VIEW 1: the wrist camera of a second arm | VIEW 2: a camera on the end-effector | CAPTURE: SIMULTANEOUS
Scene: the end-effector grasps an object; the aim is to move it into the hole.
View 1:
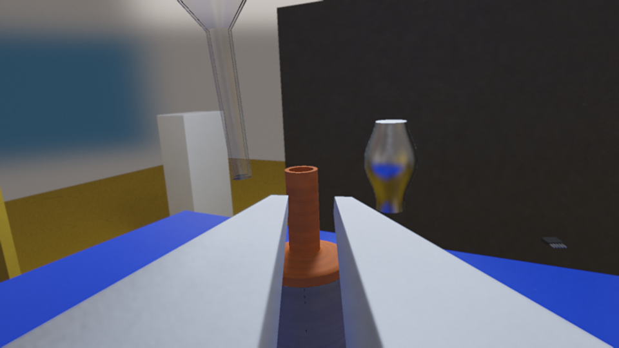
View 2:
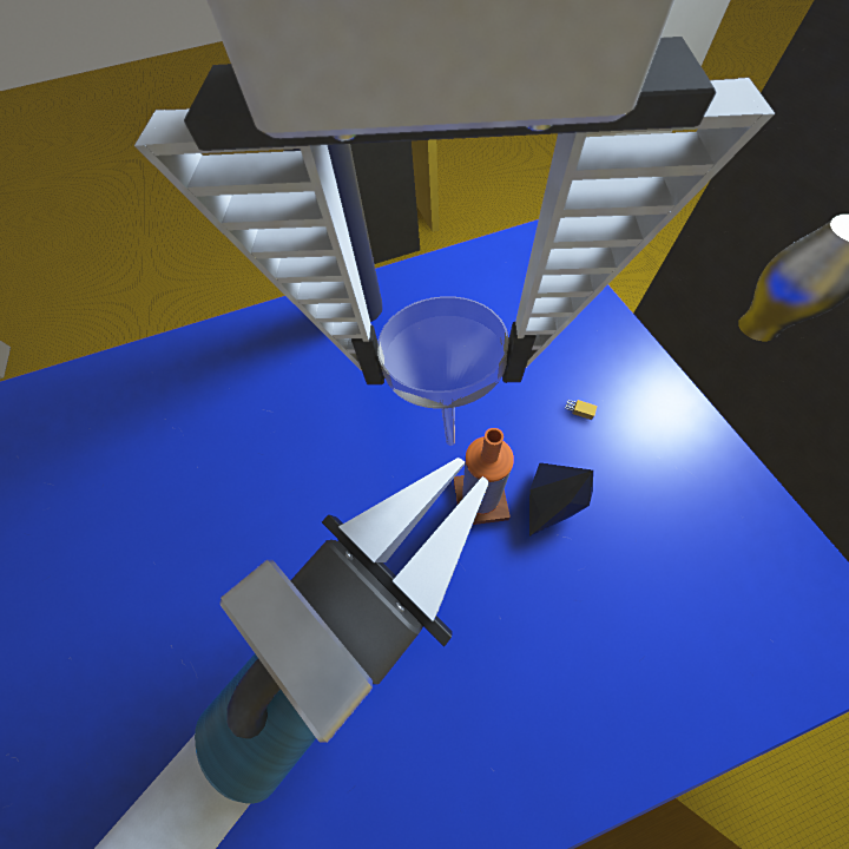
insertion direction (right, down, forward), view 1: [0.04, 0.97, 0.23]
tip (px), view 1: (242, 178)
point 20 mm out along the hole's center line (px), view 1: (298, 107)

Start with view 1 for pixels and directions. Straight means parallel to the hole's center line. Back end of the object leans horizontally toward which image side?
Left

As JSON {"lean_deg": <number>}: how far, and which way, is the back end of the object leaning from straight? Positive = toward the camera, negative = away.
{"lean_deg": -2}
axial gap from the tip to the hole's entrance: 2.2 mm
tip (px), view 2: (450, 441)
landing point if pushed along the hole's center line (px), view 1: (242, 185)
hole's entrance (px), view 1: (301, 169)
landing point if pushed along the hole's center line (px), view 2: (450, 443)
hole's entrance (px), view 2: (494, 436)
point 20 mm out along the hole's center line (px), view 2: (497, 419)

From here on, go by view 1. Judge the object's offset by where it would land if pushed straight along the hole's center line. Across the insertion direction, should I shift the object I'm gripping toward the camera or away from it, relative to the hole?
I should shift it away from the camera.
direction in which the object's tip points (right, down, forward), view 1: [0.12, 0.97, 0.20]
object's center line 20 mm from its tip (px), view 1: (230, 105)

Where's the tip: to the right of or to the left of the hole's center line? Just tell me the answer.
left
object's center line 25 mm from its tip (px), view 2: (448, 417)
